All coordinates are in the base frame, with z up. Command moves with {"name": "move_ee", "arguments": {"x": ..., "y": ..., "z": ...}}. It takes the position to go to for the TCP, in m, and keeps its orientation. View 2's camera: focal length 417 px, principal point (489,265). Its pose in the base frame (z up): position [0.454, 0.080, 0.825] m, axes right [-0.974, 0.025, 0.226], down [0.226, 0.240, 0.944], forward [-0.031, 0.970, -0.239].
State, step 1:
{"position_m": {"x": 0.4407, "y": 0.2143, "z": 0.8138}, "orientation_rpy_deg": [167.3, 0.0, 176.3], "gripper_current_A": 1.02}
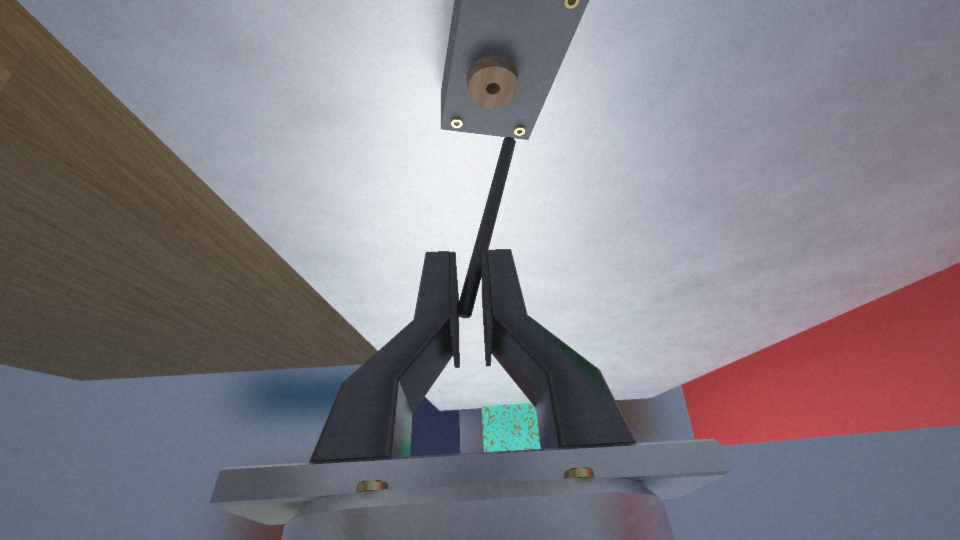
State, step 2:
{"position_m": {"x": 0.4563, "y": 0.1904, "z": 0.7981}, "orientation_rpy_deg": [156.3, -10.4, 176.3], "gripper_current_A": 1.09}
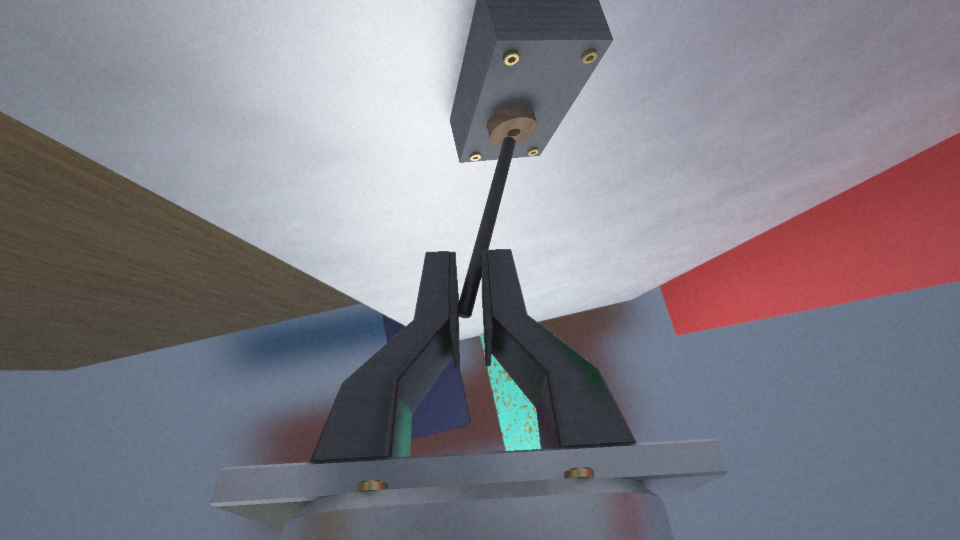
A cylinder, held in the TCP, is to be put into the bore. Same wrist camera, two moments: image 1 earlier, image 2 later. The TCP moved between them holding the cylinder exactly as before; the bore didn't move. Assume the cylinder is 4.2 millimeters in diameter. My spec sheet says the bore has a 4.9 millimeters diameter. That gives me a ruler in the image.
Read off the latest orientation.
[156.3, -10.4, 176.3]
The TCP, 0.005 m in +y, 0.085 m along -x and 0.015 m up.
{"name": "move_ee", "arguments": {"x": 0.3713, "y": 0.1954, "z": 0.8131}}
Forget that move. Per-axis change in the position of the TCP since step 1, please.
{"x": 0.0156, "y": -0.0239, "z": -0.0157}
